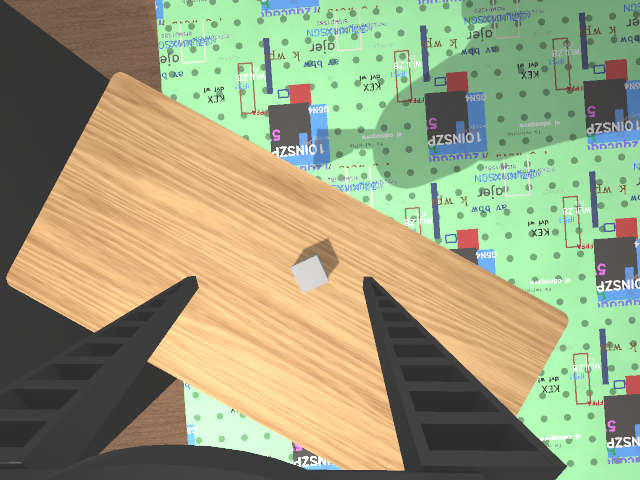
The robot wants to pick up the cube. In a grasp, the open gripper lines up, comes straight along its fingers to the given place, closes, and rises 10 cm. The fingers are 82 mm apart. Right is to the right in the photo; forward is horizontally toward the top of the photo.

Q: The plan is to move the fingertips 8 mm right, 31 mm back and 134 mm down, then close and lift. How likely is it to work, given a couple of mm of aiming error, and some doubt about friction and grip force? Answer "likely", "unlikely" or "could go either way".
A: unlikely

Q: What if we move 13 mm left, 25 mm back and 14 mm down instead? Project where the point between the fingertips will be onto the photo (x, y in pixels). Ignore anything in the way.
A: [260, 322]

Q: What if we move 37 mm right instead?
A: [354, 282]

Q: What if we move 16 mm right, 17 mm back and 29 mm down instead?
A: [314, 300]

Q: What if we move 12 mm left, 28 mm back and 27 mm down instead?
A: [268, 319]
